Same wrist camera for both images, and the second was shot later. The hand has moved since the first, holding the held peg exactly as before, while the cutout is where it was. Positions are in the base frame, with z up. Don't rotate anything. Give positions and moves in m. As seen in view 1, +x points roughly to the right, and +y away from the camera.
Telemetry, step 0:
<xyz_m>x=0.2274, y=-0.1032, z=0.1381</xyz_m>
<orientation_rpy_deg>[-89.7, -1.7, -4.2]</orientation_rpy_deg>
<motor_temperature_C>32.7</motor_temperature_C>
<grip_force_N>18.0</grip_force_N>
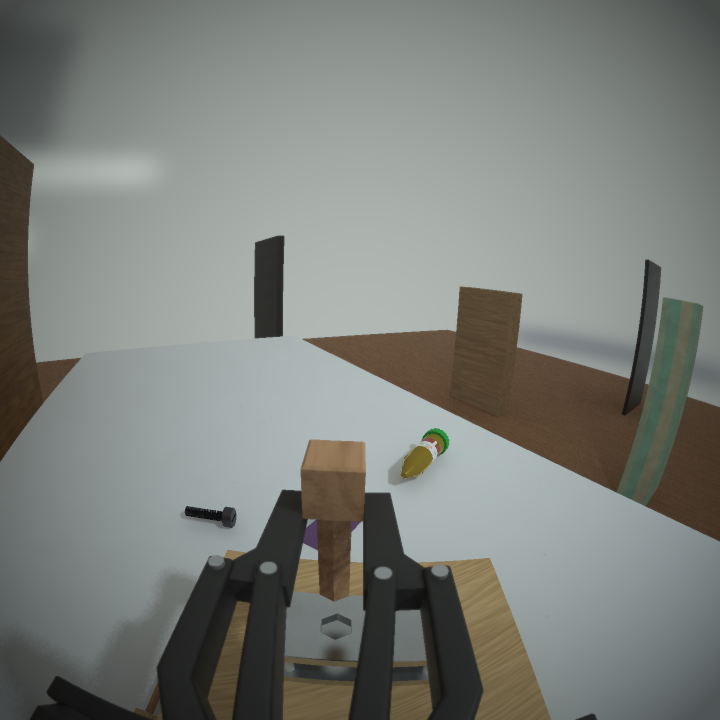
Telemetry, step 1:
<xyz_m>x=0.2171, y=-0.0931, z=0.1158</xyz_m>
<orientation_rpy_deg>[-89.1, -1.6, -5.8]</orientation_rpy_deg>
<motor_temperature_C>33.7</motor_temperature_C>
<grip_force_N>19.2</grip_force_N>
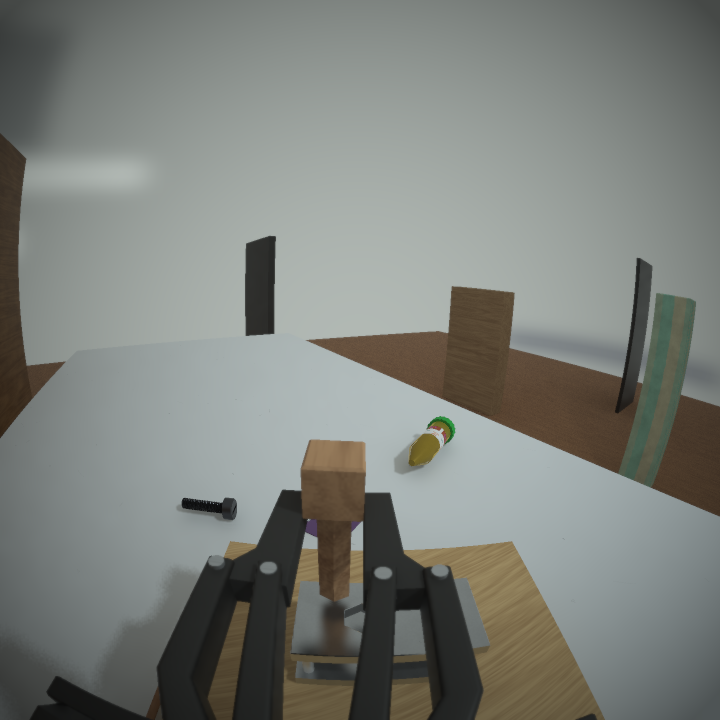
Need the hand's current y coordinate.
-0.0931 m
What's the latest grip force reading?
19.2 N
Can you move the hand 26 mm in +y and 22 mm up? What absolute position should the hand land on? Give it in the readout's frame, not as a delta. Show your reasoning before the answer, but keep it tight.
Now at x=0.2171, y=-0.0931, z=0.1158
Move by x=0.0000, y=0.0260, z=0.0220
x: 0.2171 + 0.0000 = 0.2171
y: -0.0931 + 0.0260 = -0.0671
z: 0.1158 + 0.0220 = 0.1378
=> x=0.2171, y=-0.0671, z=0.1378
